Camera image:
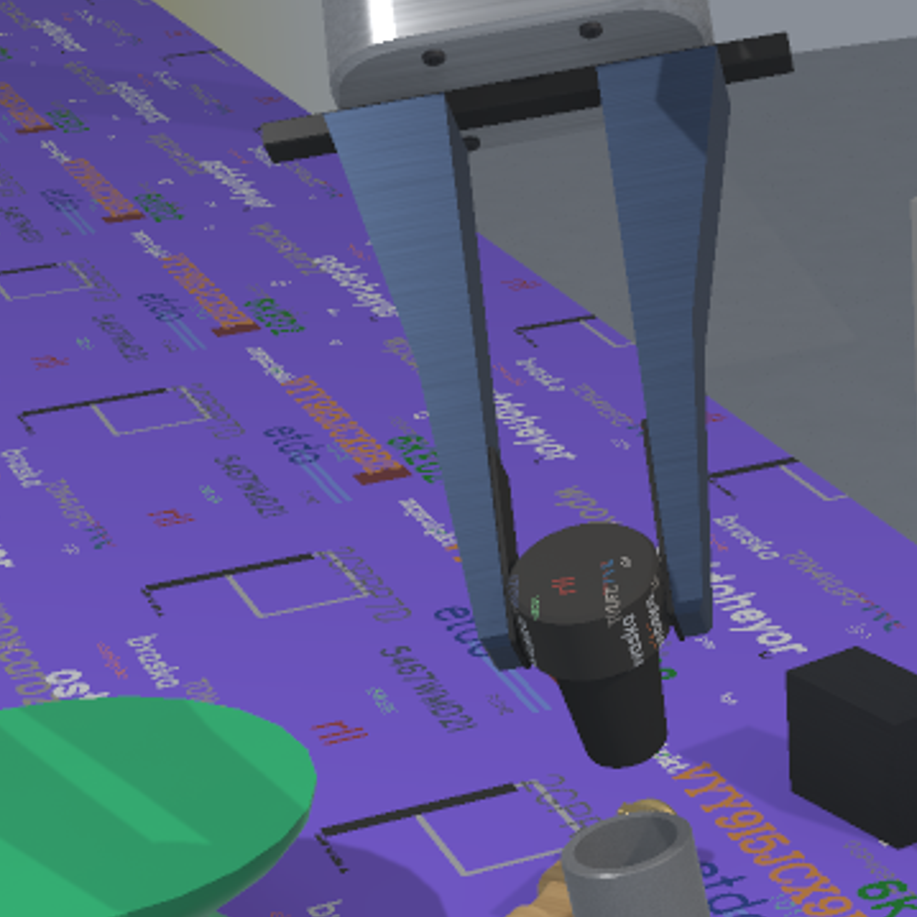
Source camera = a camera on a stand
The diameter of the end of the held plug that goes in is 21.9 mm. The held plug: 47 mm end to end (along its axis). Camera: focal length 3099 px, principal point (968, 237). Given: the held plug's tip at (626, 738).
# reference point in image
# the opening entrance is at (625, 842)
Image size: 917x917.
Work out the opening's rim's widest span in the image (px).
107 px
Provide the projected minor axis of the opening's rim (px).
47 px
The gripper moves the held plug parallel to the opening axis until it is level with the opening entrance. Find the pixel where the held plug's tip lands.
(648, 838)
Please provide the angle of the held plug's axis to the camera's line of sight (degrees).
48 degrees
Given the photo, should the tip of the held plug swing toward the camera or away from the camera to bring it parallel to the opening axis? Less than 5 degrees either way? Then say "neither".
Toward
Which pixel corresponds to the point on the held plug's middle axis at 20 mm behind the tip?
(607, 667)
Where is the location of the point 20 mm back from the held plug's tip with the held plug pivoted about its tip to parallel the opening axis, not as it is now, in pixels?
(606, 651)
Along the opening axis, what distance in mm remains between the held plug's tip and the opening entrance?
23.4 mm
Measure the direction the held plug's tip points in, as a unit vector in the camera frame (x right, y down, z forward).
[0.13, 0.82, 0.56]
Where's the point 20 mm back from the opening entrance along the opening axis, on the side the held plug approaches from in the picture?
(606, 757)
